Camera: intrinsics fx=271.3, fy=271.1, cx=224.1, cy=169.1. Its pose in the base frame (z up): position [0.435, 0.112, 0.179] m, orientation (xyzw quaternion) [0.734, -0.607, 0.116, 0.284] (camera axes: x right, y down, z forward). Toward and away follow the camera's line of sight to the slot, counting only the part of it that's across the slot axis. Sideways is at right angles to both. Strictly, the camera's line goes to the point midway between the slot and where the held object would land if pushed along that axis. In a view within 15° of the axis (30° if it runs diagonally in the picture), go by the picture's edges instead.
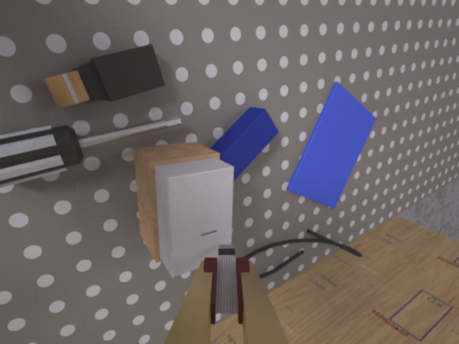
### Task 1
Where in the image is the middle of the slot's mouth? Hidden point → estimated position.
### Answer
(209, 233)

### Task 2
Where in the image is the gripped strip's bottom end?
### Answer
(226, 245)

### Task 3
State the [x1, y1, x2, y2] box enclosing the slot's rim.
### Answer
[201, 230, 217, 236]

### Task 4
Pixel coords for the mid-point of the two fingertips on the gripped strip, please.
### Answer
(226, 266)

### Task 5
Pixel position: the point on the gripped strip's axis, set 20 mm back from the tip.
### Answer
(226, 267)

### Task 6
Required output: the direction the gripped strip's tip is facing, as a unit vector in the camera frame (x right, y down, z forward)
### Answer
[0.01, -0.31, 0.95]

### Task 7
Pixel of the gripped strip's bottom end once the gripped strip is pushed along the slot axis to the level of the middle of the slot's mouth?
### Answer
(223, 241)

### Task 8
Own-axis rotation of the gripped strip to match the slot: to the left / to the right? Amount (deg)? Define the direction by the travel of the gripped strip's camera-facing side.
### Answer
Right, 1°

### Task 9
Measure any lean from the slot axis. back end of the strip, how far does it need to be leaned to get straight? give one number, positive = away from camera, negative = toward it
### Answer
+21°

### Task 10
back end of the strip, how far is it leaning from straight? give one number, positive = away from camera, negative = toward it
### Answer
-21°

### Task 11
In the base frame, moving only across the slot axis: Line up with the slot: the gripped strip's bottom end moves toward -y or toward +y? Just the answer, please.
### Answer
+y

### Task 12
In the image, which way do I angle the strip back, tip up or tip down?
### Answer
Tip down

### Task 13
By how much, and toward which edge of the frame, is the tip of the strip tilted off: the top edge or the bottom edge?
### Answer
24° toward the top edge

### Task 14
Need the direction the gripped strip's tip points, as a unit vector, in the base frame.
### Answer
[0.13, -0.50, -0.85]

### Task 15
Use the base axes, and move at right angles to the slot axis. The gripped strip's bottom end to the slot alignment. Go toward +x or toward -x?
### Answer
+x

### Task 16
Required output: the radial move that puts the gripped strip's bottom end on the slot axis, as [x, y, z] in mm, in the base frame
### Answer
[5.7, 11.1, 0.0]

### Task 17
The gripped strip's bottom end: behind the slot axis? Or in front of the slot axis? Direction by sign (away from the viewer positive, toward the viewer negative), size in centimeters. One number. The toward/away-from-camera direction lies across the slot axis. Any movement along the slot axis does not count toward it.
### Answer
1.23

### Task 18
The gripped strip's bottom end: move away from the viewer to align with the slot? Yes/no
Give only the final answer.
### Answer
No
